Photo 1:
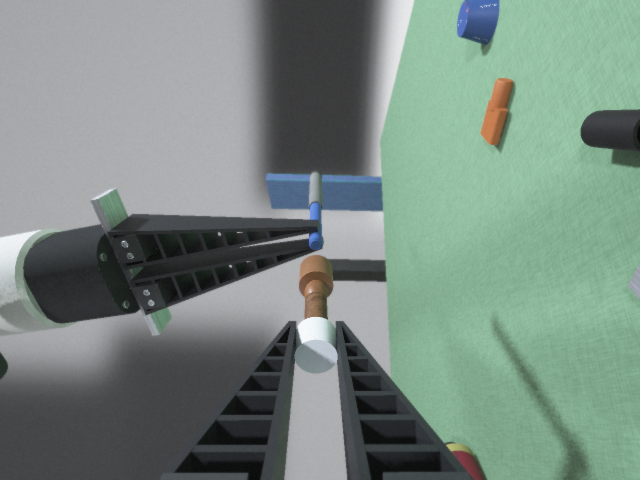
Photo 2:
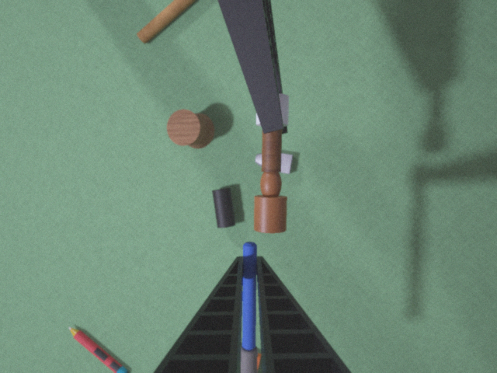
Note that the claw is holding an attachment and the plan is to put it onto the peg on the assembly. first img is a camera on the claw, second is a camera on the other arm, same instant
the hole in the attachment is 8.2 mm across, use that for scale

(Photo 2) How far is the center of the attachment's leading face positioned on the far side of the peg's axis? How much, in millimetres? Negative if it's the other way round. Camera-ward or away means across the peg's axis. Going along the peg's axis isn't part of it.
-2
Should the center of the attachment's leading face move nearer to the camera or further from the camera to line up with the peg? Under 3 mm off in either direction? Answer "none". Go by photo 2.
none
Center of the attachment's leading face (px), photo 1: (316, 268)
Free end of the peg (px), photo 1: (315, 244)
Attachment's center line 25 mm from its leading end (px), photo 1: (316, 292)
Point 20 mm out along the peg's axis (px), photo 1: (315, 261)
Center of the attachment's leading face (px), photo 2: (270, 230)
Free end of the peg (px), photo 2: (250, 242)
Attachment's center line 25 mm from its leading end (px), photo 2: (270, 185)
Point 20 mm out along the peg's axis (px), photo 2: (250, 208)
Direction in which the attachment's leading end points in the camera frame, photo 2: [-0.02, 1.00, 0.07]
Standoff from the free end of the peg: 8 mm
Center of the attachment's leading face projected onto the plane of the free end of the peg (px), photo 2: (269, 243)
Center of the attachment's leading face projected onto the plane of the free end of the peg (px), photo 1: (316, 262)
